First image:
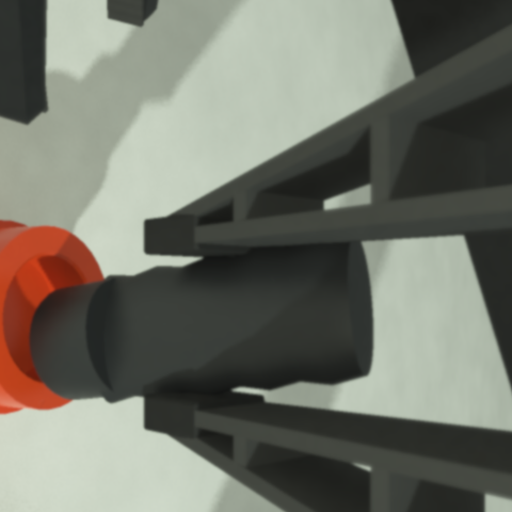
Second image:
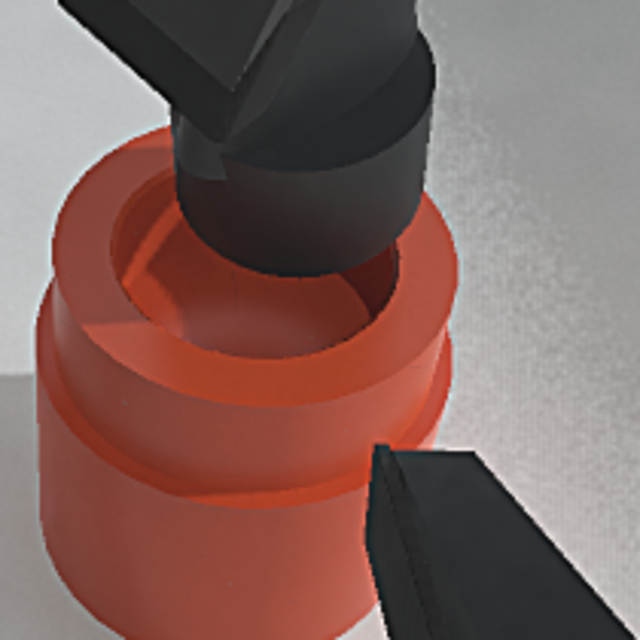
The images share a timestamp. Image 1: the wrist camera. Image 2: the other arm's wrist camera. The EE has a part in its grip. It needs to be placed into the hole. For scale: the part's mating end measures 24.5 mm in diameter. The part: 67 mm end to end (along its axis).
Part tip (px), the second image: (298, 186)
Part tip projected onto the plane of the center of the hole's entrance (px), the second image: (293, 222)
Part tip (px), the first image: (67, 344)
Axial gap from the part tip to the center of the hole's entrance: 5 mm
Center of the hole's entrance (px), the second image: (254, 249)

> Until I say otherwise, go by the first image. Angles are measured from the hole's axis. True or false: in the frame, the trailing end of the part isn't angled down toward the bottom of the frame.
True

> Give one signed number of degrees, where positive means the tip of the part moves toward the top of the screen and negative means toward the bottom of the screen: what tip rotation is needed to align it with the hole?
8
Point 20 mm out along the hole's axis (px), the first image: (123, 318)
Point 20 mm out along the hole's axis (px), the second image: (274, 93)
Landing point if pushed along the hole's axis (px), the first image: (50, 343)

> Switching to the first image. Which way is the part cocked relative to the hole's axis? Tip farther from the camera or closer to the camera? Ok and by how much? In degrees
Closer, 1 degree
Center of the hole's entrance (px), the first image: (51, 317)
